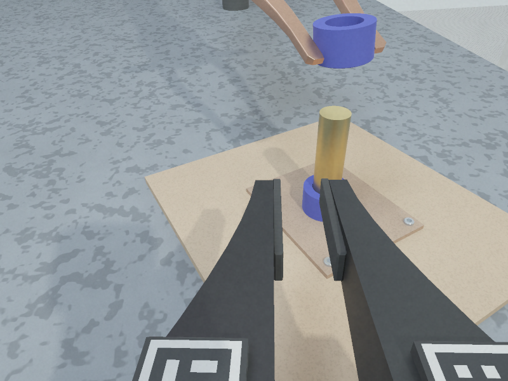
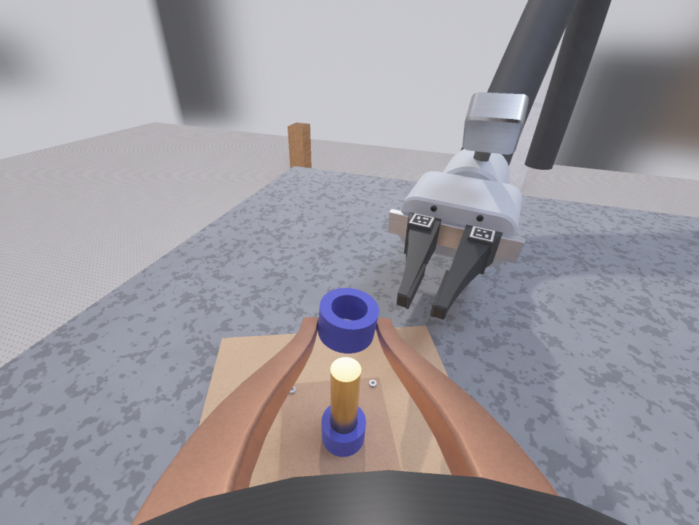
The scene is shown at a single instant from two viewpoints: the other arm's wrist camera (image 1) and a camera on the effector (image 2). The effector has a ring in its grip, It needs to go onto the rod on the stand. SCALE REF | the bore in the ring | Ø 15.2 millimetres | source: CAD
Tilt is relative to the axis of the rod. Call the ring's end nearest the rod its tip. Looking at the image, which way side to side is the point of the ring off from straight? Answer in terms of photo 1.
Right

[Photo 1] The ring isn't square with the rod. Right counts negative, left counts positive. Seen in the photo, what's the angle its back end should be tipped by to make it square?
-5°

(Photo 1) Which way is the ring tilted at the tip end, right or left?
Right
